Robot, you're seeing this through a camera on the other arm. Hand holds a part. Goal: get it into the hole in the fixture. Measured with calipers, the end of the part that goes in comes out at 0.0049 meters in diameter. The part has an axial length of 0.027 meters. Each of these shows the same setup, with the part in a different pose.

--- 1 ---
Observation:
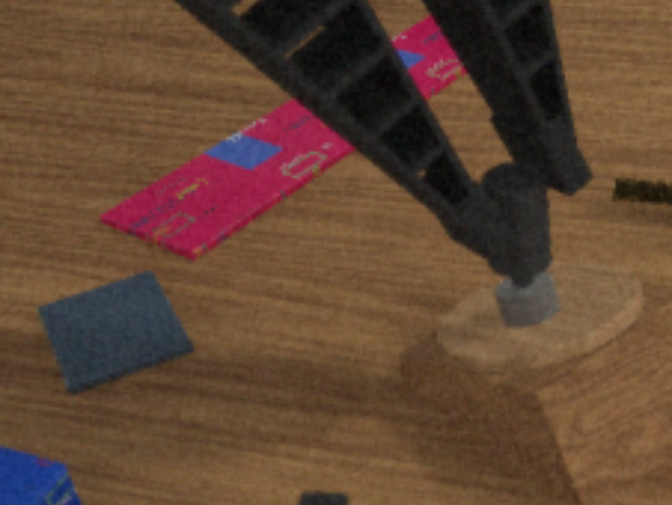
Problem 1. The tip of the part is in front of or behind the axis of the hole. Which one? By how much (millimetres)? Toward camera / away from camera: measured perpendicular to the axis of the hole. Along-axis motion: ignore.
4.9 mm in front

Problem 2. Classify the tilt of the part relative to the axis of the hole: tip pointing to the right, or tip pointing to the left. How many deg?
8.6 degrees left

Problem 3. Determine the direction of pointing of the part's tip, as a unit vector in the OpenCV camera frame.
[0.10, 0.75, 0.66]

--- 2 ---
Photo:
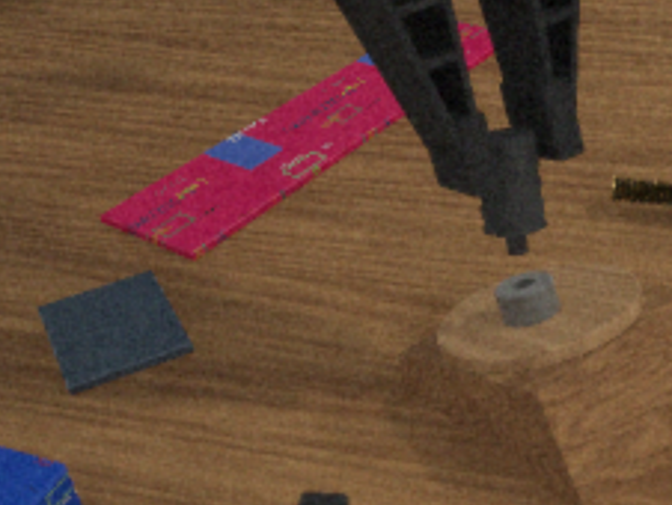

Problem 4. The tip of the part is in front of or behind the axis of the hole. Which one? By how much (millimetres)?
2.1 mm in front

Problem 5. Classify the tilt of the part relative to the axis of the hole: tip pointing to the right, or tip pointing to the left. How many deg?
8.1 degrees left

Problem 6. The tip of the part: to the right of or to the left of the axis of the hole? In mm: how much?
0.9 mm right

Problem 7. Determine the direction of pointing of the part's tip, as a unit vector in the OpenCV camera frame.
[0.14, 0.93, 0.34]
